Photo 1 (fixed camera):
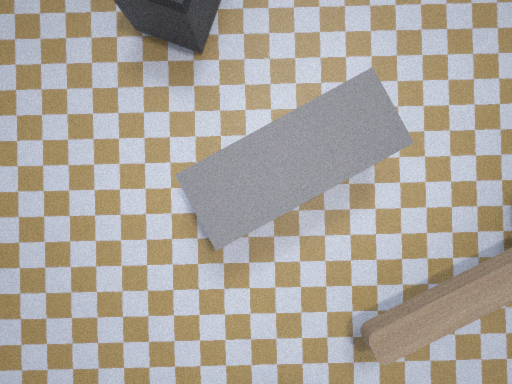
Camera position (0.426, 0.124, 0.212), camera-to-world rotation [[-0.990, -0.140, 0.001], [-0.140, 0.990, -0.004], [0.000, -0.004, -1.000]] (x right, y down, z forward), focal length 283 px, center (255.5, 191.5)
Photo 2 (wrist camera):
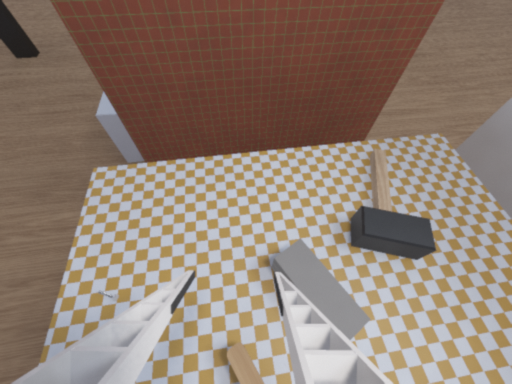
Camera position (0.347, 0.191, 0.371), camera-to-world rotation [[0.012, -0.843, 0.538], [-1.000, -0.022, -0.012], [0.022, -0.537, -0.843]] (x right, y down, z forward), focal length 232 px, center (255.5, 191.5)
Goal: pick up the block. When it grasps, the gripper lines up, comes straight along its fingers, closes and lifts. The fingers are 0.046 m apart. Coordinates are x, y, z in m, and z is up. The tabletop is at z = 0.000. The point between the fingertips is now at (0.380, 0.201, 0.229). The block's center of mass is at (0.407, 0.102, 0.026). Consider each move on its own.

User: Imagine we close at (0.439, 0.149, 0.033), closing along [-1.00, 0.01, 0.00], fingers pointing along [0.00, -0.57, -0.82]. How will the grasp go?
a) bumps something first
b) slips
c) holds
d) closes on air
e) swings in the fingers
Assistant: b

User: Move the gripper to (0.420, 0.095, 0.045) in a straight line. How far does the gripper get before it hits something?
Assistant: About 0.207 m

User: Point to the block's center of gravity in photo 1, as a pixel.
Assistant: (289, 163)
